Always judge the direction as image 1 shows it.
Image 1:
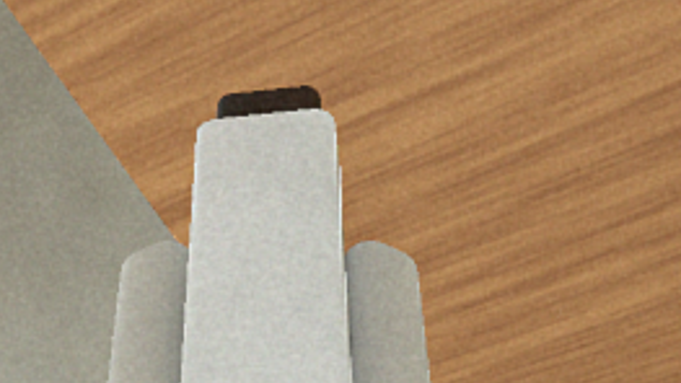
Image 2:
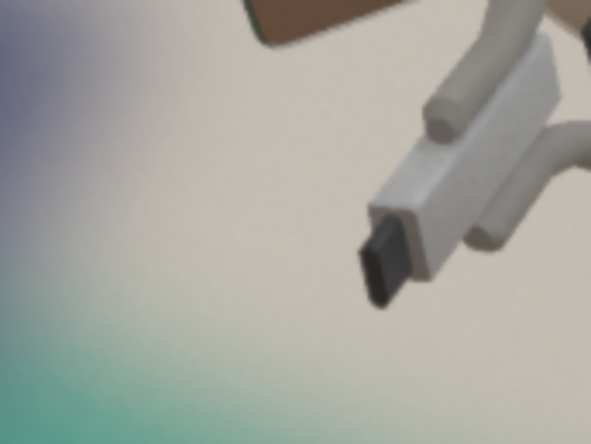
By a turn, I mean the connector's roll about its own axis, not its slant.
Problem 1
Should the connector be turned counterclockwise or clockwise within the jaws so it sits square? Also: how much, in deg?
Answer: clockwise, 7 degrees
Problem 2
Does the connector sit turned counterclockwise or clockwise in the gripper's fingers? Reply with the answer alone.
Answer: counterclockwise
